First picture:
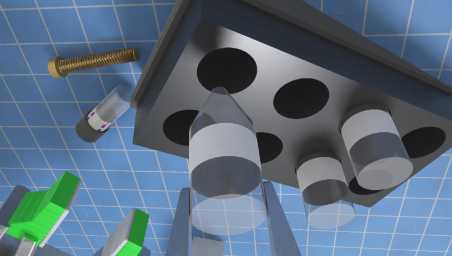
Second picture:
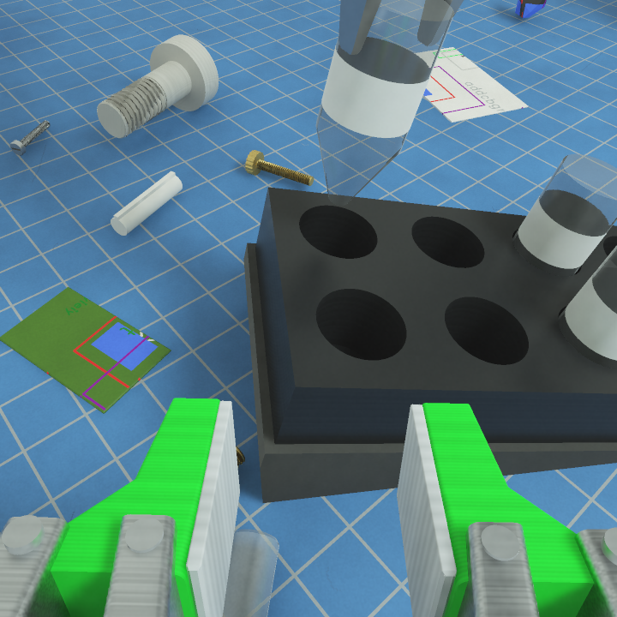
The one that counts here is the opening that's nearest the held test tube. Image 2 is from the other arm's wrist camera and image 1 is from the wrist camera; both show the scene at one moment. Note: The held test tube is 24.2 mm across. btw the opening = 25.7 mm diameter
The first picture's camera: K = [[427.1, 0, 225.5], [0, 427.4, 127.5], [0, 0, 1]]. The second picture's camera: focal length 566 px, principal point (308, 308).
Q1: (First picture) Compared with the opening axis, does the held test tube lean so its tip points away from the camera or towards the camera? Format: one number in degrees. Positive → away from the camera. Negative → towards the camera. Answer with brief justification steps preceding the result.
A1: If it were straight, the held test tube would be seen about 43° from end-on
It's seen about 43° from end-on
Its back end leans 43 - 43 = 0°
Answer: 0
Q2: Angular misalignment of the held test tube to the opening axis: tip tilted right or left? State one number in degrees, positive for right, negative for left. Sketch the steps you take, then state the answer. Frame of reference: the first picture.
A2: Tip at (219, 92)
50 mm back along its center line: (227, 197)
If it were straight, that would be at (227, 197)
The difference has a component of 0.0 px right
At about 3.11 px/mm, that's 0.0 / 3.11 = 0.0 mm
Its back end leans asin(0.0 / 50) = 0° that way
Answer: 0
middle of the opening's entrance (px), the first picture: (227, 72)
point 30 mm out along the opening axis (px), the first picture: (232, 124)
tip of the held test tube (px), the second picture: (338, 199)
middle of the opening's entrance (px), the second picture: (338, 230)
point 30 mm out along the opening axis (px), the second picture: (366, 148)
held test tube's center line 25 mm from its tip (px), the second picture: (362, 123)
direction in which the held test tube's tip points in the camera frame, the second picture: [-0.22, 0.67, 0.71]
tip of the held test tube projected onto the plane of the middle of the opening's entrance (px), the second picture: (327, 232)
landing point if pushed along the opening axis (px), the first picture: (217, 71)
